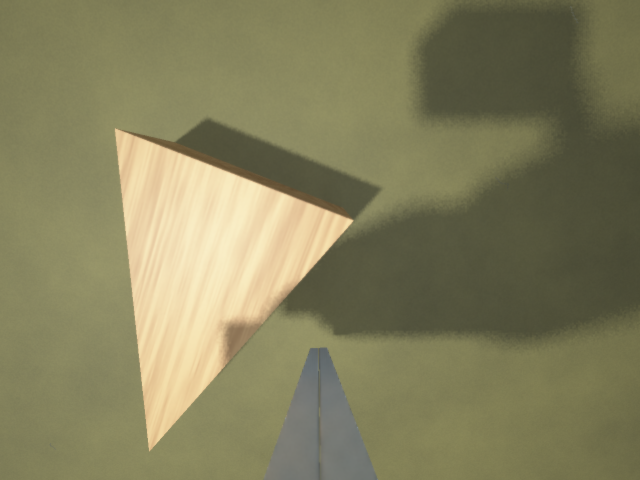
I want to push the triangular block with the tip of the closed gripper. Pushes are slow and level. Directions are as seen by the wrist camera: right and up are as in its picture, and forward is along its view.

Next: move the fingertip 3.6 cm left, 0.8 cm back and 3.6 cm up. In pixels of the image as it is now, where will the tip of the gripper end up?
(220, 268)

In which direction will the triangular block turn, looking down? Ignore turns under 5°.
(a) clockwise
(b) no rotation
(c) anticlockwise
b
